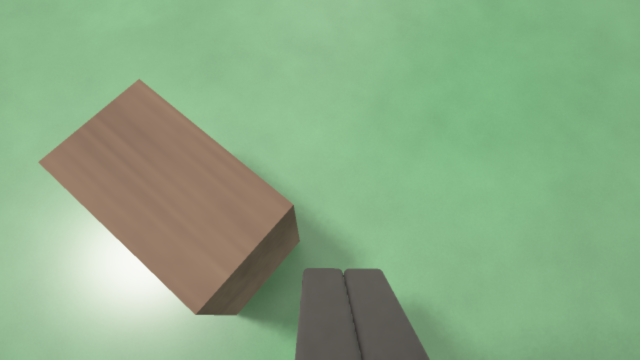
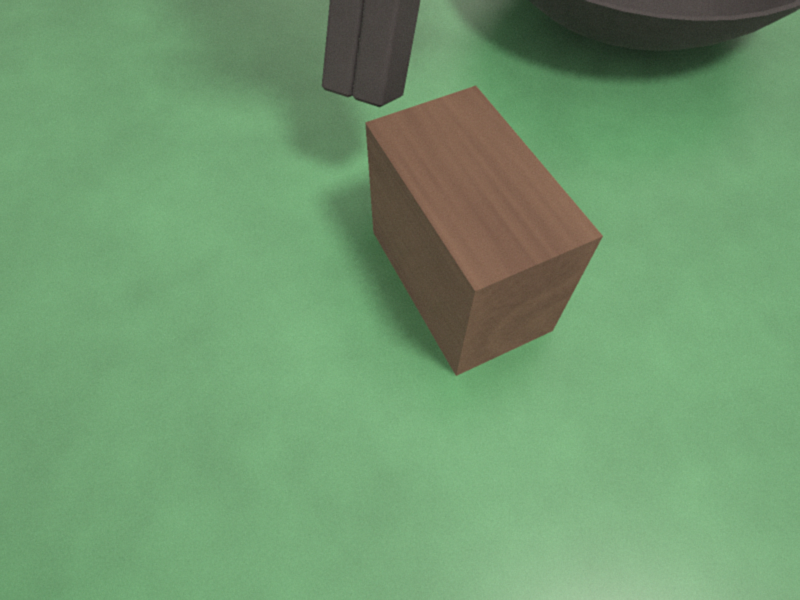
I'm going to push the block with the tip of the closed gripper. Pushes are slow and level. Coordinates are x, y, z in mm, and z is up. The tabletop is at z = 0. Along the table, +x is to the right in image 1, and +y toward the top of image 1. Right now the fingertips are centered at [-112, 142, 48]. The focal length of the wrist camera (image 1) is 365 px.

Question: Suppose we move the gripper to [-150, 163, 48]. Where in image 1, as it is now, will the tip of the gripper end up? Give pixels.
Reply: [235, 239]

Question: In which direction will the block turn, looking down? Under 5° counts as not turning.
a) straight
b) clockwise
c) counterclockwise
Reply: a
